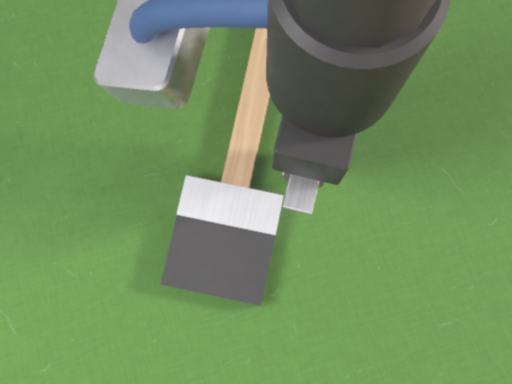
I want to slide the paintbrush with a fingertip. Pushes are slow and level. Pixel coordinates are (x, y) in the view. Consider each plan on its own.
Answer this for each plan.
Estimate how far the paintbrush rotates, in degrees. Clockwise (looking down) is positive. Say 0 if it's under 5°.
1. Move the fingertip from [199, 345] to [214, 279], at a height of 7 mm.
0
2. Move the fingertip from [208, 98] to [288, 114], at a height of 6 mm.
24
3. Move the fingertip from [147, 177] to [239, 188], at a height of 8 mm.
0
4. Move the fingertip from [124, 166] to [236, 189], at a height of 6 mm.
0
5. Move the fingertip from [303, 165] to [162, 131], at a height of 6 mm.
-45
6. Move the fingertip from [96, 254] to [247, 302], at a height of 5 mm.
-30
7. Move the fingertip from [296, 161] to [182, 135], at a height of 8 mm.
-38
